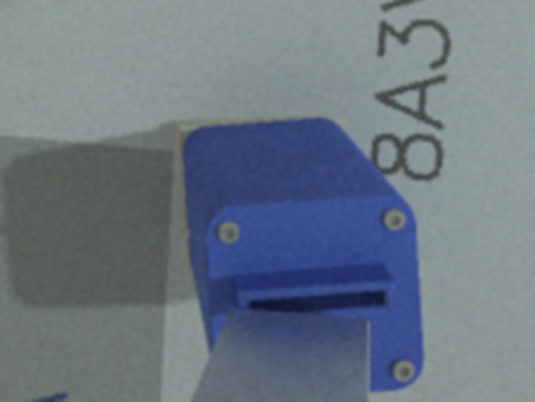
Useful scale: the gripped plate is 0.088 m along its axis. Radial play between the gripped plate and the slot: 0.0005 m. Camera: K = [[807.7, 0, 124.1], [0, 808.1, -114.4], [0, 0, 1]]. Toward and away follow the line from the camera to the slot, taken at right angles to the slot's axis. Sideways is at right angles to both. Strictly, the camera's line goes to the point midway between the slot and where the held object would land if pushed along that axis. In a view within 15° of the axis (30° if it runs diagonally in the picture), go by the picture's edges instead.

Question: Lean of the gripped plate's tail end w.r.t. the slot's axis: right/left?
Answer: Left
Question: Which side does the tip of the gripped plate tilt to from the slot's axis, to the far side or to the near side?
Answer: Far side
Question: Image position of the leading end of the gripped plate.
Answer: (297, 319)
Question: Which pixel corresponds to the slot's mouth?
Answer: (317, 304)
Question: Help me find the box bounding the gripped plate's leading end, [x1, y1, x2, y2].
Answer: [229, 308, 369, 330]
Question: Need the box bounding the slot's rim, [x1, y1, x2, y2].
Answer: [248, 291, 386, 318]
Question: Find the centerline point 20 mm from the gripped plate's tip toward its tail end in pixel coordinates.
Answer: (288, 362)
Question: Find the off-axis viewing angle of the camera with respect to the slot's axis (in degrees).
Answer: 32
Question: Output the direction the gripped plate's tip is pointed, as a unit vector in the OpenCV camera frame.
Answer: [0.29, 0.10, 0.95]
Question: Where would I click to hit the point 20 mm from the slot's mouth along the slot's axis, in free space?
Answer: (343, 360)
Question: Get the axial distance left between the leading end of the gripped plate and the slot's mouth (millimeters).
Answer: 4.6
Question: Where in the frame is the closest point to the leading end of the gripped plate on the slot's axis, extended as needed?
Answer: (322, 316)
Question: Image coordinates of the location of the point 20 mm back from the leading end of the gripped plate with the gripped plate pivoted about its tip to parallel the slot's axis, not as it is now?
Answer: (322, 378)
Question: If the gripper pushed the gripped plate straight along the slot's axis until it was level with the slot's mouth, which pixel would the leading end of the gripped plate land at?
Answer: (292, 307)
